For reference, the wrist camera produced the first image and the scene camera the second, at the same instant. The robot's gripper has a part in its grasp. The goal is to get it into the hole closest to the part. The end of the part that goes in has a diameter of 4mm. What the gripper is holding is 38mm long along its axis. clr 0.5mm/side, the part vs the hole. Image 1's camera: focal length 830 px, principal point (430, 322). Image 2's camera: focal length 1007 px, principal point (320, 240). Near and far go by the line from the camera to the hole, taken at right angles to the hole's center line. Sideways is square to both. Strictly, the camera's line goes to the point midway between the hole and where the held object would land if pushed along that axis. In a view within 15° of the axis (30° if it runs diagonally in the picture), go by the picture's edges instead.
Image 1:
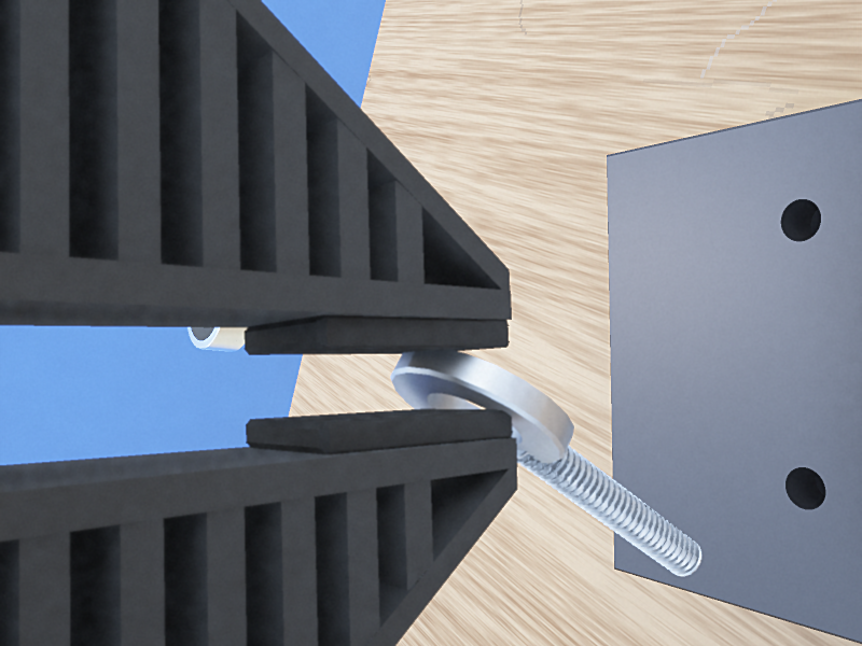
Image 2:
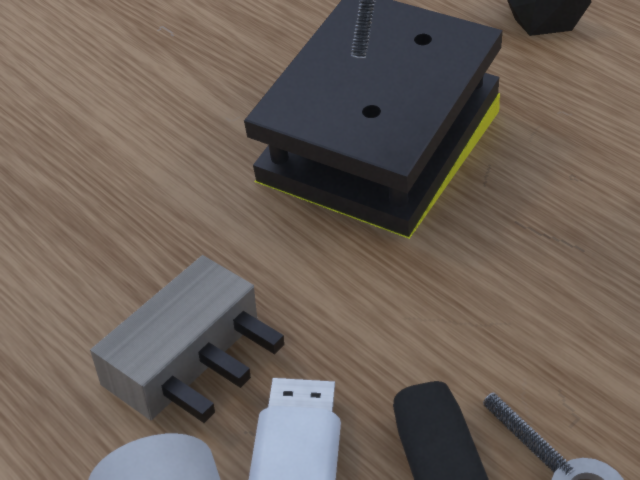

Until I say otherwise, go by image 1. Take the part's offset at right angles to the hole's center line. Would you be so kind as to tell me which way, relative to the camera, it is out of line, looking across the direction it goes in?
Away from the camera
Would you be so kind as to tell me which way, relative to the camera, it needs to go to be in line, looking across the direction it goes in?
Toward the camera
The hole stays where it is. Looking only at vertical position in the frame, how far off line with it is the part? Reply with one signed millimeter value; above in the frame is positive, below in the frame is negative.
-4 mm
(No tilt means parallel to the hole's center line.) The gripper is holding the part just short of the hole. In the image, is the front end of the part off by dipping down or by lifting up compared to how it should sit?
down
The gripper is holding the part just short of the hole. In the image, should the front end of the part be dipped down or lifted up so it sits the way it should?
up
